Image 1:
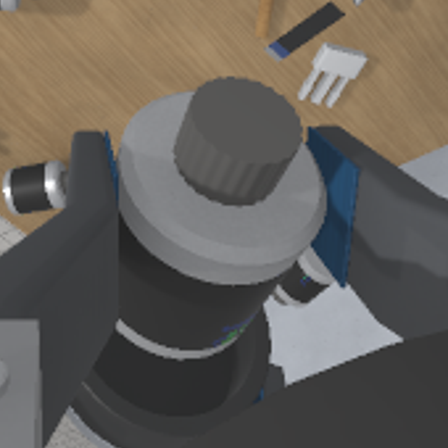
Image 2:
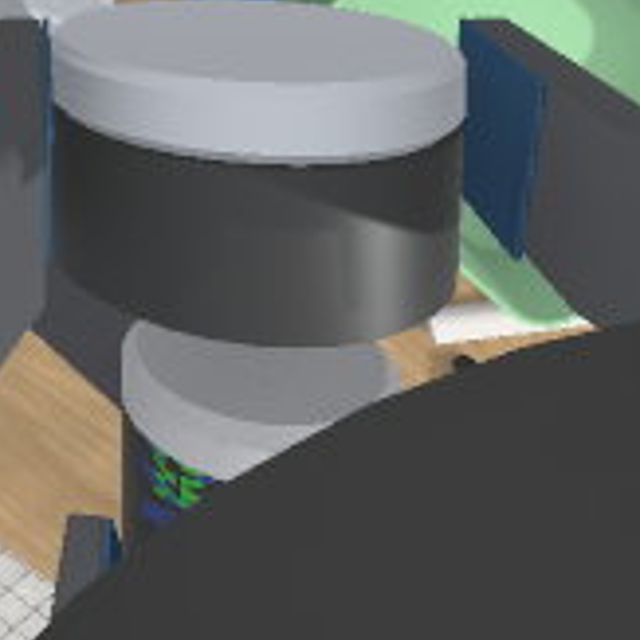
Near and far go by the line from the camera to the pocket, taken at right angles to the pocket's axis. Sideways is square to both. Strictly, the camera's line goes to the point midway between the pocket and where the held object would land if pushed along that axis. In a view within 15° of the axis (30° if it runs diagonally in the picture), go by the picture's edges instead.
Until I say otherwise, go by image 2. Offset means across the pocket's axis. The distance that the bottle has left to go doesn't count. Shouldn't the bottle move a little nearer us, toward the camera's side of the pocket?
Yes

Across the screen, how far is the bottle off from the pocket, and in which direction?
2.3 mm to the right
